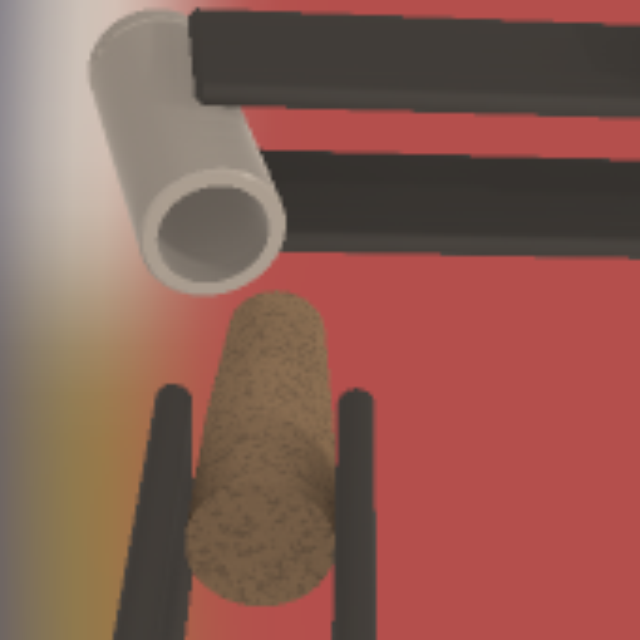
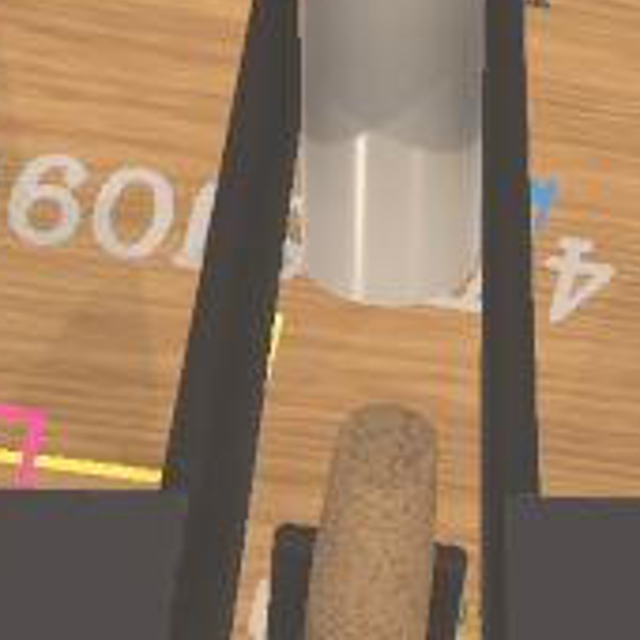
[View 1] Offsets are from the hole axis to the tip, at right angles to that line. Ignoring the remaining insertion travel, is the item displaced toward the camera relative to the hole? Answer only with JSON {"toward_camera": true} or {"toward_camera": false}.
{"toward_camera": false}
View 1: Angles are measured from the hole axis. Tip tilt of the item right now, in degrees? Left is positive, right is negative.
-13°
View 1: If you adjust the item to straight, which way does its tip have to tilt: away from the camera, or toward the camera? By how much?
Toward the camera, 9 degrees
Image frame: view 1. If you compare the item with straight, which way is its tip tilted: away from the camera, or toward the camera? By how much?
Away from the camera, 9 degrees
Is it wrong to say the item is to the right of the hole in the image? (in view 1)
No
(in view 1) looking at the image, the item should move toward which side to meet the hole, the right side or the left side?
the left side
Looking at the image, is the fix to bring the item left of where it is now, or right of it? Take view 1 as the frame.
The fix is to bring it left.
